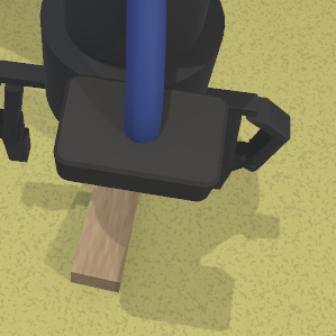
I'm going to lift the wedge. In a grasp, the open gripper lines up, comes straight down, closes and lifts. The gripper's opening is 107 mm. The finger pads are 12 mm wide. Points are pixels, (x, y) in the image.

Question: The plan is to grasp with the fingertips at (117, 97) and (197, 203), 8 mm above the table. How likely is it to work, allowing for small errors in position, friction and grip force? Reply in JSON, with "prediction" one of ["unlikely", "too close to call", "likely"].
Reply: {"prediction": "unlikely"}
